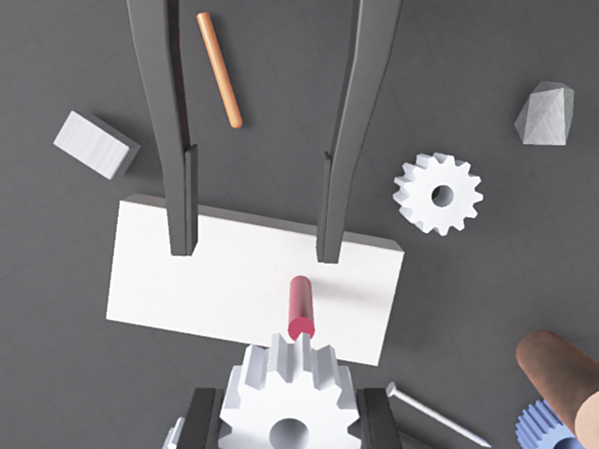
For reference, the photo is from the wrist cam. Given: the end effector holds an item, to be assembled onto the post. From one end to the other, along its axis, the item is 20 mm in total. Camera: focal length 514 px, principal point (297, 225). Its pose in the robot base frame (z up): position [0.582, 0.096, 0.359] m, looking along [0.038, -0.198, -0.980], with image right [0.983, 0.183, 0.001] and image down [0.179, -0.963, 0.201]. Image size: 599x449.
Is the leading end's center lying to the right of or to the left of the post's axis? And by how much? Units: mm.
2.9 mm left

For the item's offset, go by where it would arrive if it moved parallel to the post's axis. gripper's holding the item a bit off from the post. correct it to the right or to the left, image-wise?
to the right

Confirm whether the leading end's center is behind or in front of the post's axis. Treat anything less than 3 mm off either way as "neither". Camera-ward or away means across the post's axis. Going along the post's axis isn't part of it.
neither

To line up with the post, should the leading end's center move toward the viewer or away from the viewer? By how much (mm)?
2.3 mm toward

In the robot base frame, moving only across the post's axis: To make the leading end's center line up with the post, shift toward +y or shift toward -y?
+y

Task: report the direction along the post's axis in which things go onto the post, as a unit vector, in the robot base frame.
[0.00, 0.00, -1.00]

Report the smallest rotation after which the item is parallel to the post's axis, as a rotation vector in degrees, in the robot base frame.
[0, 0, 0]

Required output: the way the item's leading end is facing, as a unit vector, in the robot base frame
[0.00, 0.00, -1.00]
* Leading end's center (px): (290, 388)
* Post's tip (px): (301, 330)
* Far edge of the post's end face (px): (301, 343)
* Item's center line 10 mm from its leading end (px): (290, 410)
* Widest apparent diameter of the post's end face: 28 px
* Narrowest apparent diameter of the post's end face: 26 px
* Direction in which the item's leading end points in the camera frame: [0.00, -0.20, 0.98]
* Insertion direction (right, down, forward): [0.00, -0.20, 0.98]
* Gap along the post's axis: 31.9 mm
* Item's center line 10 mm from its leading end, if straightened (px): (290, 410)
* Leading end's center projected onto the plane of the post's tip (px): (292, 336)
